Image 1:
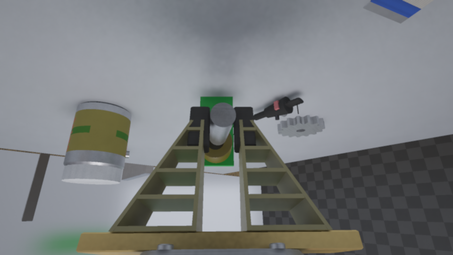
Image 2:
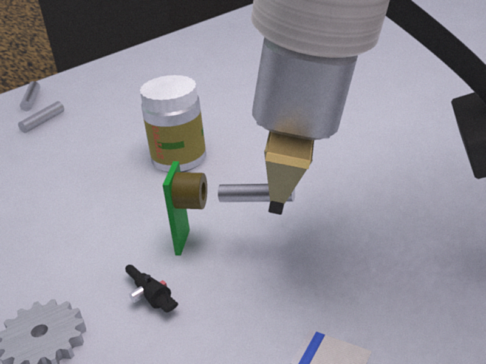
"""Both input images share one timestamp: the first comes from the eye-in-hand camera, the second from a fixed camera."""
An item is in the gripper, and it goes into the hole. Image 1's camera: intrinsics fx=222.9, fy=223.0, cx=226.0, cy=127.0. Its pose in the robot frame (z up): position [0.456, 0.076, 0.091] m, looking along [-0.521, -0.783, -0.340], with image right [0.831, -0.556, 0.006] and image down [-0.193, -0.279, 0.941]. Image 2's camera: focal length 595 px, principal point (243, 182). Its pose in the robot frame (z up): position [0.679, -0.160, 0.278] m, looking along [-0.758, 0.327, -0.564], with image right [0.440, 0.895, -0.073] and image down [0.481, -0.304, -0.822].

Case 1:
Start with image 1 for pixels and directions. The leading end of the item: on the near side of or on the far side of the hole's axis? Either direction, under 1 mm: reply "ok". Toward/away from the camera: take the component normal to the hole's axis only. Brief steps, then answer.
Image 1: tip at (217, 136), hole at (215, 141)
Image 2: tip at (220, 193), hole at (203, 191)
Let g be the gap along the axis, d the offset away from image 1's camera, and s the offset to the right in image 1
s ≈ 1.9 mm
In image 1 it looks 3.2 mm out along the axis: 0.28 g + 0.96 d - 0.02 s = 3.2
In image 2 it looks 11.6 mm out along the axis: 0.97 g + 0.15 d - 0.18 s = 11.6
Solving: g = 12.3 mm, d = -0.2 mm
Final answer: ok
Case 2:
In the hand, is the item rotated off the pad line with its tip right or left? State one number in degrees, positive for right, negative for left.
-4
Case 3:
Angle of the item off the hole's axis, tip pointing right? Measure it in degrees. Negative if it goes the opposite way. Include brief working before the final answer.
Tip at (217, 136)
50 mm back along its center line: (223, 114)
If it were straight, that would be at (216, 105)
The difference has a component of 6.2 px right
At about 2.08 px/mm, that's 6.2 / 2.08 = 3.0 mm
Its back end leans asin(3.0 / 50) = 3° that way, so its tip points left
Final answer: -3
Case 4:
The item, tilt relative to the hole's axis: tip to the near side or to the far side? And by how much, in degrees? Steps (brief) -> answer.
Tip at (217, 136)
50 mm back along its center line: (223, 114)
If it were straight, that would be at (216, 105)
The difference has a component of 9.8 px to the near side
At about 1.91 px/mm, that's 9.8 / 1.91 = 5.1 mm
Its back end leans asin(5.1 / 50) = 6° that way, so its tip points to the far side
Final answer: 6° to the far side
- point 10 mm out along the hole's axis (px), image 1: (215, 137)
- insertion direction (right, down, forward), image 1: [-0.02, 0.34, 0.94]
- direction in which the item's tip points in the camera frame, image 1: [-0.09, 0.24, 0.97]
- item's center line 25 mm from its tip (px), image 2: (256, 192)
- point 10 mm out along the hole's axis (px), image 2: (217, 191)
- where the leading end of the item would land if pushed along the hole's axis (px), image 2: (202, 192)
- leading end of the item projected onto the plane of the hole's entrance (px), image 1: (218, 141)
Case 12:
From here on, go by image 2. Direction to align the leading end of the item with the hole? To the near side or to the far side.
far side
